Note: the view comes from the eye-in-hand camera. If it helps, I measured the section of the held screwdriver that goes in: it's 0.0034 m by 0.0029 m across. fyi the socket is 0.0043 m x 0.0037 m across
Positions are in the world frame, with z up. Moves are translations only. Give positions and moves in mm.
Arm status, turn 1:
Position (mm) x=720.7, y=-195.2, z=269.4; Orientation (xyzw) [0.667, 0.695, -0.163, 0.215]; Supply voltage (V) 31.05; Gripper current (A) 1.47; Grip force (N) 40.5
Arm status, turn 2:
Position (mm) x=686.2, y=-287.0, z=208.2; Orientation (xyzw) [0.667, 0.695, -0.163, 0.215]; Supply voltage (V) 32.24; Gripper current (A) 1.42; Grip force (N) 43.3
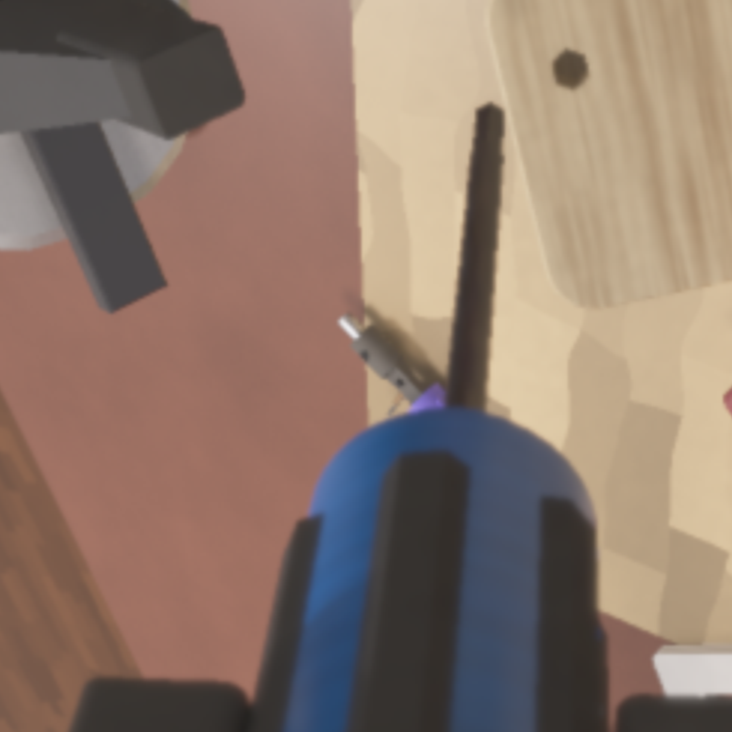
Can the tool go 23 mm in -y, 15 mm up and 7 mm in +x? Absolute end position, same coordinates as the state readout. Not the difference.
x=693.2, y=-310.0, z=223.2
